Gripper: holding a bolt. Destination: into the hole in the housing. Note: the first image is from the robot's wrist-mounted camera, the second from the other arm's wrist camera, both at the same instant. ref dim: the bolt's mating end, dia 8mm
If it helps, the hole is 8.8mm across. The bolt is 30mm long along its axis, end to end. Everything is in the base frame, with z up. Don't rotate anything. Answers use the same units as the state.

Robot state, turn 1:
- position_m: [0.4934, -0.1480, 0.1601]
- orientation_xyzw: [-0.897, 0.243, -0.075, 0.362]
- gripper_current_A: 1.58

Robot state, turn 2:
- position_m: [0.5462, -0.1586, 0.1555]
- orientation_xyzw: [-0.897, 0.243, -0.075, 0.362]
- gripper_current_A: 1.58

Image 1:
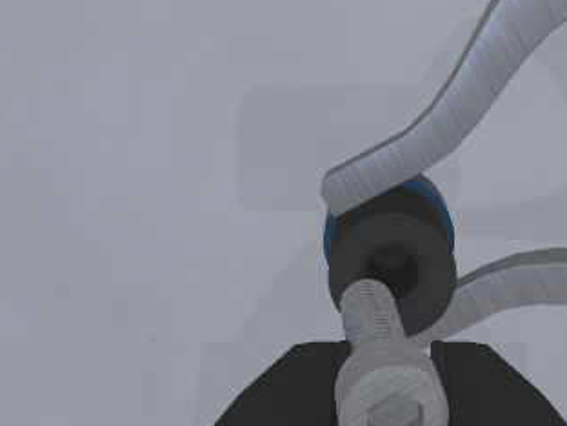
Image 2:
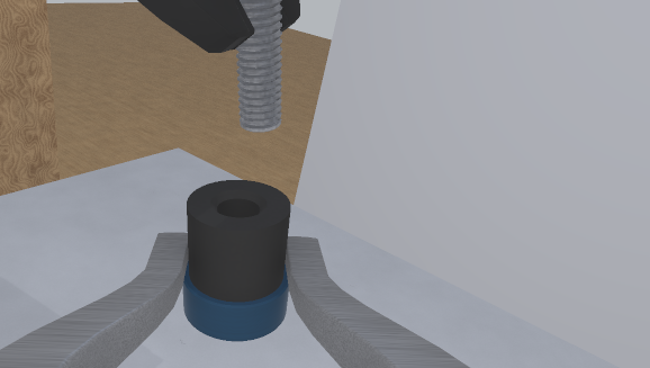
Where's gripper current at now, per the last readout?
1.58 A
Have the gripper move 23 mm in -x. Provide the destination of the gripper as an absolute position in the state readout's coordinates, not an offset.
[0.5232, -0.1586, 0.1555]
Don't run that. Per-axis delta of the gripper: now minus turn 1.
[0.0528, -0.0106, -0.0046]
